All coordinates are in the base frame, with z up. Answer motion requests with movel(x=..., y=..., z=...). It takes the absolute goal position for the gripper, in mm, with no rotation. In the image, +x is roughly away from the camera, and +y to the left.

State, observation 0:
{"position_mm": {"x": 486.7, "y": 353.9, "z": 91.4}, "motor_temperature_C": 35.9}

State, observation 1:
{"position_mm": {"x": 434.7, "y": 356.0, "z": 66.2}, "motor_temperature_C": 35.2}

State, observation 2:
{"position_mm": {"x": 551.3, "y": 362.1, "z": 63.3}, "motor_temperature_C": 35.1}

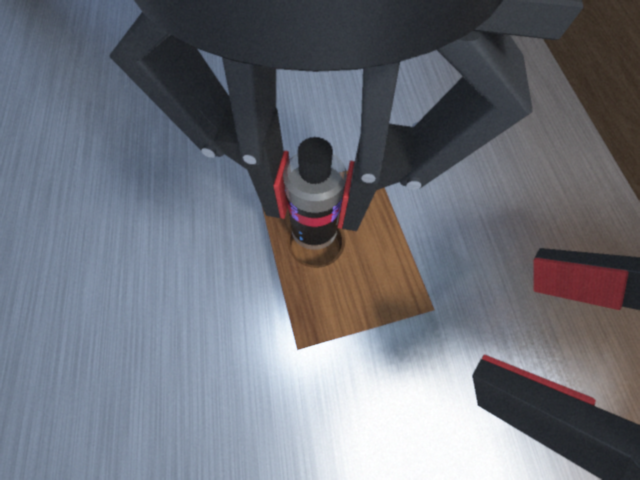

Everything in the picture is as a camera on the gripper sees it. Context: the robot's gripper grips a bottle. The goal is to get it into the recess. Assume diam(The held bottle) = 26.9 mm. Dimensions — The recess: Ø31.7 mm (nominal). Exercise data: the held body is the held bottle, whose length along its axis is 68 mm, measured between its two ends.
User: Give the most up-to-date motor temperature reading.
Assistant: 35.1 C

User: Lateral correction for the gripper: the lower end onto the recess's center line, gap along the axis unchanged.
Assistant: movel(x=546.0, y=361.3, z=63.3)

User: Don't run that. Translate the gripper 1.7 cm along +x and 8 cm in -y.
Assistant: movel(x=568.3, y=282.1, z=63.3)

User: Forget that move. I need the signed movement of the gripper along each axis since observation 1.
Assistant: {"x": 116.6, "y": 6.1, "z": -2.9}

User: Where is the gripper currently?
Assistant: {"x": 551.3, "y": 362.1, "z": 63.3}
